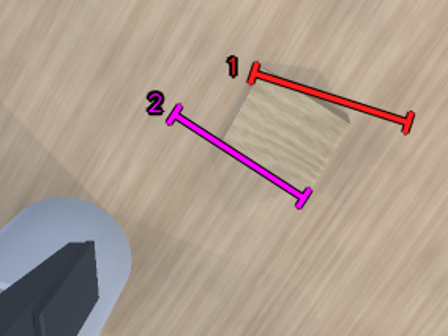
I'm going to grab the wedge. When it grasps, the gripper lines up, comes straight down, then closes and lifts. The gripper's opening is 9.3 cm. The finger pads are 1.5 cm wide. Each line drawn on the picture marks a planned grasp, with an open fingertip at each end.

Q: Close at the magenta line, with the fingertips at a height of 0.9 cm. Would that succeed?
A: No.
